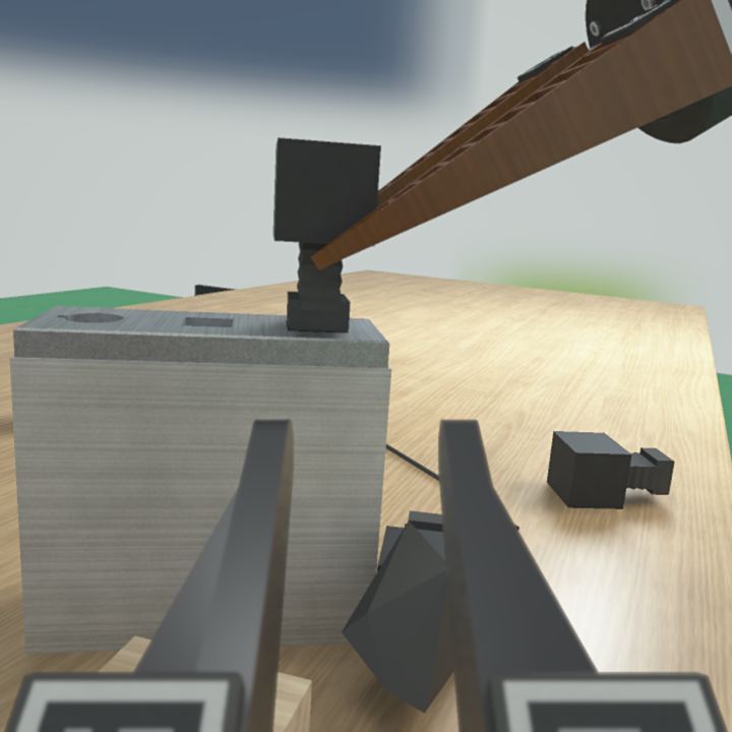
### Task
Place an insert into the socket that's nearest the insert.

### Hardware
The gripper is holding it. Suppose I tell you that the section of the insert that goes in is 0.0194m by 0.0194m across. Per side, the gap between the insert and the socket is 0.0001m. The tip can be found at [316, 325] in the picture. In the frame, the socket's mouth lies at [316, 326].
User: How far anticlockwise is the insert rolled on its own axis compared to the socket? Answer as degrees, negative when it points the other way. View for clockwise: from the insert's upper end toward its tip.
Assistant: 0

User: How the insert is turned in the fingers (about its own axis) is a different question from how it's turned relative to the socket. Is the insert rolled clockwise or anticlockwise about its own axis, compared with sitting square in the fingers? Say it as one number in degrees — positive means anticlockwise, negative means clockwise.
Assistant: 0

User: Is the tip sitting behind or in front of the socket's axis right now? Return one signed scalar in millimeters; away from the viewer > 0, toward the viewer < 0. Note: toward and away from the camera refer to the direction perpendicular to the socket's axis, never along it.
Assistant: 0

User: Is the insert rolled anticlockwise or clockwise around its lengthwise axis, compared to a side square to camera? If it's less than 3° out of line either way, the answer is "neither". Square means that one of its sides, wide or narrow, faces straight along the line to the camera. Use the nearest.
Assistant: Anticlockwise

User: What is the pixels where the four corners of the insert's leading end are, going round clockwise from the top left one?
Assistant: [287, 319], [341, 322], [347, 332], [289, 330]

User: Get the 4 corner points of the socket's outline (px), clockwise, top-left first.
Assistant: [285, 320], [342, 322], [349, 333], [287, 330]

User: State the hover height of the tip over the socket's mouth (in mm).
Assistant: 0 mm

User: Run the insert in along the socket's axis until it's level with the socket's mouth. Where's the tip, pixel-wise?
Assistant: [316, 326]

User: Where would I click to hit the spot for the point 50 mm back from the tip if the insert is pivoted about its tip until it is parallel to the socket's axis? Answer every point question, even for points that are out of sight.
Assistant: [324, 170]
